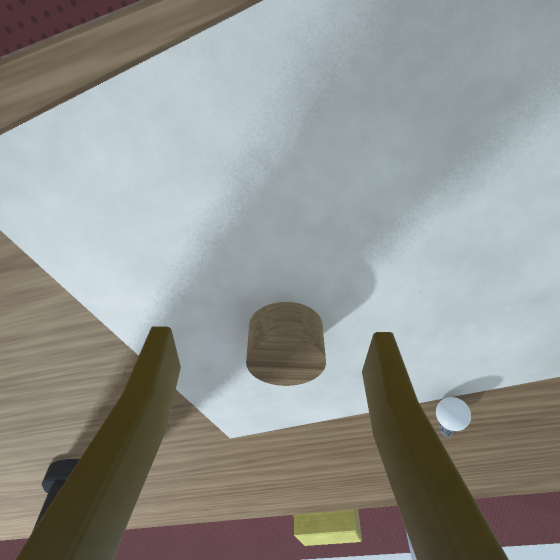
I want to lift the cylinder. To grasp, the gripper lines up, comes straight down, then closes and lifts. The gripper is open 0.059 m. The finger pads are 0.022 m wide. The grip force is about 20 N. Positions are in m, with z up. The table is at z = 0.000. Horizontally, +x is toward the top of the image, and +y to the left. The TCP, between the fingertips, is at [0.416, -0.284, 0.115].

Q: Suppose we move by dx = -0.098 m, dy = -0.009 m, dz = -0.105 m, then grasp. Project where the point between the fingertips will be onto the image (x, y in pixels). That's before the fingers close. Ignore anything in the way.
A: [290, 312]

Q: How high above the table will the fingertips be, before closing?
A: 0.010 m

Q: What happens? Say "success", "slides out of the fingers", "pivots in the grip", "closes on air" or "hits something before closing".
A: slides out of the fingers
